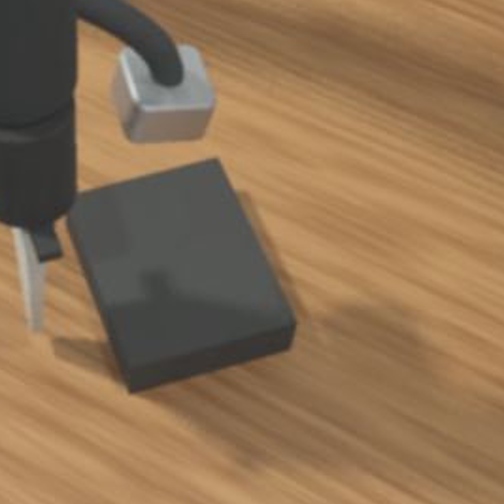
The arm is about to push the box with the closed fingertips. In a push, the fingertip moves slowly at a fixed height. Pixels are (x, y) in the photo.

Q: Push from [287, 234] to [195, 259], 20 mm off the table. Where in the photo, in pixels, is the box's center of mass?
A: [175, 271]

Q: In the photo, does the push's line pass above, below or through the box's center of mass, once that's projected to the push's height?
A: Through it

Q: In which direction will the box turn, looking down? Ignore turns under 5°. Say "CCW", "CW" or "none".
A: none
